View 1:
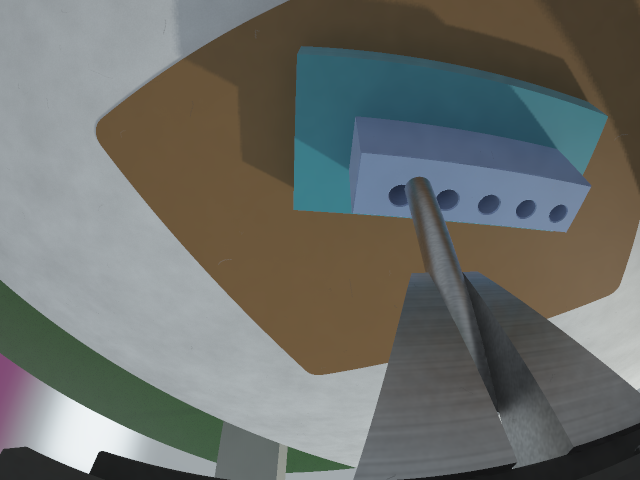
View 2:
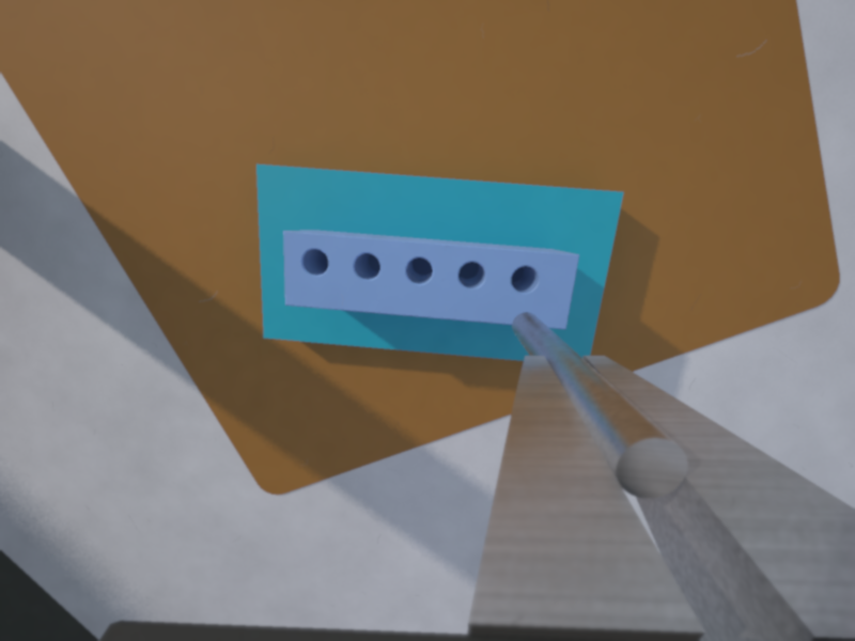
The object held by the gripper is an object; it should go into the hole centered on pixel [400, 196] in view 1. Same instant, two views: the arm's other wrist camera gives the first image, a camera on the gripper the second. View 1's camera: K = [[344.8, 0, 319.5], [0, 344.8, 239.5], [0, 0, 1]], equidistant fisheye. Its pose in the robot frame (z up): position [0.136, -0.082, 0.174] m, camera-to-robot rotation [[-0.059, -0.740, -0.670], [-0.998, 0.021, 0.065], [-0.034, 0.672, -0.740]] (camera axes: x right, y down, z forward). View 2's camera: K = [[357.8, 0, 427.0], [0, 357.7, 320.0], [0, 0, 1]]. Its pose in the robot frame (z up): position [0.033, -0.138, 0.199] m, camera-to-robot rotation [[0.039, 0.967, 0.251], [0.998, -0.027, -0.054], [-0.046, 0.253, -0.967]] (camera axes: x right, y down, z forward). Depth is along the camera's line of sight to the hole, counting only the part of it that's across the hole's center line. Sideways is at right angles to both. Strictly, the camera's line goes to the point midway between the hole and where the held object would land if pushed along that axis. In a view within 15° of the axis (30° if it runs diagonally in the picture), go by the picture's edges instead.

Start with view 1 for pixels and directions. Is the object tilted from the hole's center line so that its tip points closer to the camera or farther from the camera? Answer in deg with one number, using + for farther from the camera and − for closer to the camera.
-0.8
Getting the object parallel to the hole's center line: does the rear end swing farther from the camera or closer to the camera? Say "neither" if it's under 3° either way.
neither
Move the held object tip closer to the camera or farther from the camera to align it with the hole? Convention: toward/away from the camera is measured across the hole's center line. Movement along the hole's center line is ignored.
Farther
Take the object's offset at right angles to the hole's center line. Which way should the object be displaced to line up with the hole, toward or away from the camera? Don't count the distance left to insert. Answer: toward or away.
away
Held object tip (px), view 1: (418, 188)
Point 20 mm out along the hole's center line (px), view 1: (408, 227)
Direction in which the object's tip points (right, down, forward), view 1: [0.03, -0.68, 0.73]
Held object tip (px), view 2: (525, 325)
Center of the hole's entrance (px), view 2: (524, 279)
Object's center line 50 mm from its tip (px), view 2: (574, 381)
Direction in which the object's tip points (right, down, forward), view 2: [0.05, -0.24, 0.97]
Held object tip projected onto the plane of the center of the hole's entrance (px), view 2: (517, 315)
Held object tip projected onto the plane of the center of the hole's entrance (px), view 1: (410, 166)
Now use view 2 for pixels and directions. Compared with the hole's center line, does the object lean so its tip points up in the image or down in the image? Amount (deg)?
Down, 0.9°
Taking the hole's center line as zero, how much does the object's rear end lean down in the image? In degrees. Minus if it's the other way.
-0.9
